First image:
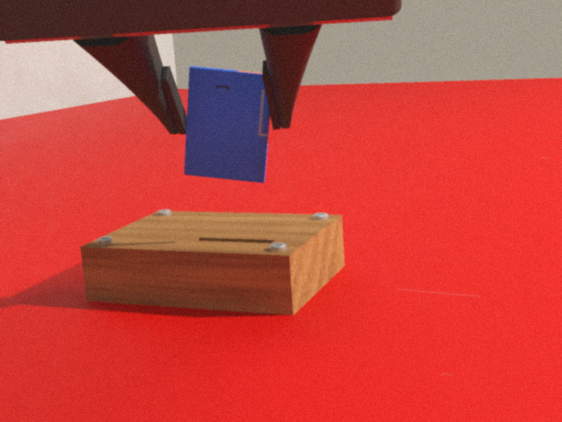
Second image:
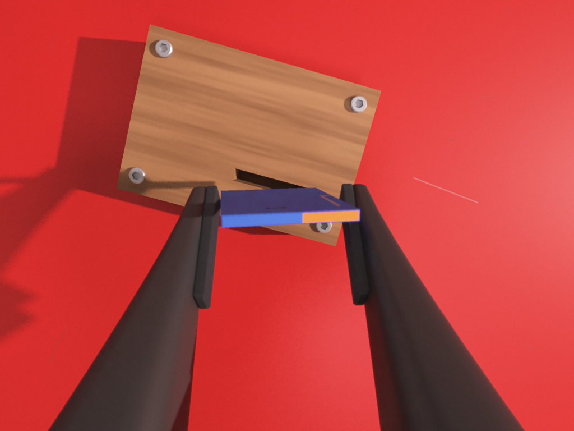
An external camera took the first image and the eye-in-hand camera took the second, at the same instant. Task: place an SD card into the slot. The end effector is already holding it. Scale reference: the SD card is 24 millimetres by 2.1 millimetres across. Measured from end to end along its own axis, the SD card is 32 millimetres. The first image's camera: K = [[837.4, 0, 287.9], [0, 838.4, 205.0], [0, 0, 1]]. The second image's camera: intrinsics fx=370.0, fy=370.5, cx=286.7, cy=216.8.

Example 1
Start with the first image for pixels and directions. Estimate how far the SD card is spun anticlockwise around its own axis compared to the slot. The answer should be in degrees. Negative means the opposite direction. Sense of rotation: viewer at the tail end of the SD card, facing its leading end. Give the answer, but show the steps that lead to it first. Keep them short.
Across its leading end, its midline runs from (184, 174) to (264, 182)
Matched to the slot, that would run from (188, 171) to (261, 185)
So it's rolled about 16° anticlockwise
=> 16
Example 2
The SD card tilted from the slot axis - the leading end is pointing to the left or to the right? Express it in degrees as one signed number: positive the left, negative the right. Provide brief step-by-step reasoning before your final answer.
Leading end at (224, 178)
30 mm back along its center line: (230, 77)
If it were straight, that would be at (215, 76)
The difference has a component of 15.1 px to the right
At about 3.48 px/mm, that's 15.1 / 3.48 = 4.3 mm
Its tail end leans asin(4.3 / 30) = 8° that way, so its leading end points to the left
=> 8
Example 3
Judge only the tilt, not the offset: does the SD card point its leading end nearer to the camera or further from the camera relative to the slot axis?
further
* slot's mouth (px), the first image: (233, 240)
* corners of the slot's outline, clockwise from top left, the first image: (193, 240), (198, 237), (275, 240), (270, 243)
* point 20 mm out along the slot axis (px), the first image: (228, 175)
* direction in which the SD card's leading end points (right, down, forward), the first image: [-0.09, 0.96, 0.28]
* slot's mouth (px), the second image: (274, 185)
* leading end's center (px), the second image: (269, 193)
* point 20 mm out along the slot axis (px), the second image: (273, 190)
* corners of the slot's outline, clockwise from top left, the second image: (235, 168), (317, 190), (313, 202), (232, 180)
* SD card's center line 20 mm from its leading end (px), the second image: (281, 206)
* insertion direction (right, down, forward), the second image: [-0.02, -0.15, 0.99]
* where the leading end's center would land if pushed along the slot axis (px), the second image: (271, 187)
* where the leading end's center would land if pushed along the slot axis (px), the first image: (229, 241)
